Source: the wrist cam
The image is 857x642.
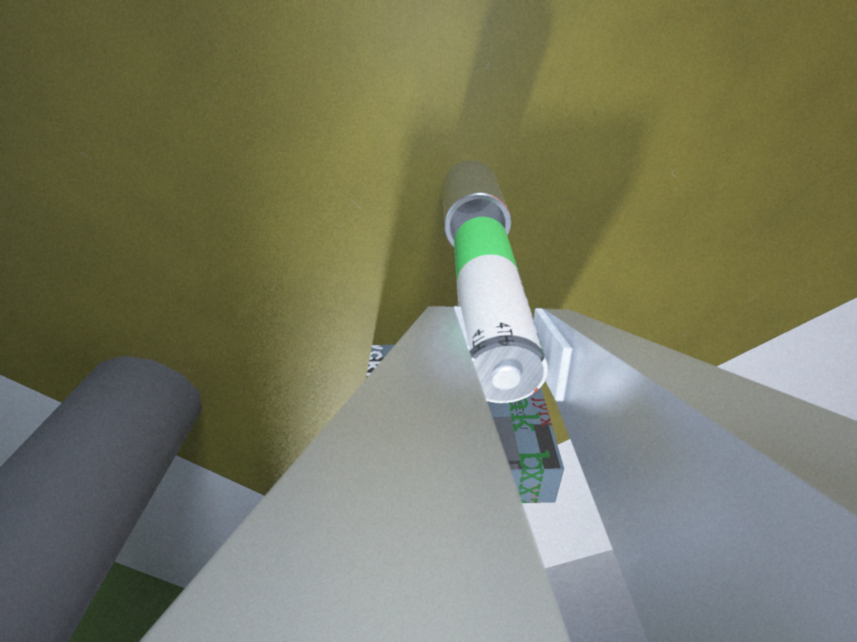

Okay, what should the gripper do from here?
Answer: It's lined up and straight, so guide it straight in.
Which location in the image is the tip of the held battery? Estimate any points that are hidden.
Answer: [480, 241]
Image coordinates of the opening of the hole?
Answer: [477, 226]
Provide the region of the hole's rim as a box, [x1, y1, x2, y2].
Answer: [449, 198, 505, 251]
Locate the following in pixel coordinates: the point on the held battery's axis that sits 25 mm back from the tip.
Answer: [487, 279]
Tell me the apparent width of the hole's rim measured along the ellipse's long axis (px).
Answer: 57
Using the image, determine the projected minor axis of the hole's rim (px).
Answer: 51
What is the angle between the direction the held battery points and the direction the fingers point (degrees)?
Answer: 16
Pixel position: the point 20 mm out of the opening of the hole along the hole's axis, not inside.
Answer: [482, 251]
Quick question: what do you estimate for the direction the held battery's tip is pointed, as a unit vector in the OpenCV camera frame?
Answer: [0.01, -0.60, 0.80]
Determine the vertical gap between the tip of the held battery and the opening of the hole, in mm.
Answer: 12
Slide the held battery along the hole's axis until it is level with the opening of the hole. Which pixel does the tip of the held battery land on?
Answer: [477, 227]
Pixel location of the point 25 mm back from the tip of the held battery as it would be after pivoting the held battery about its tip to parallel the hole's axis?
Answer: [488, 279]
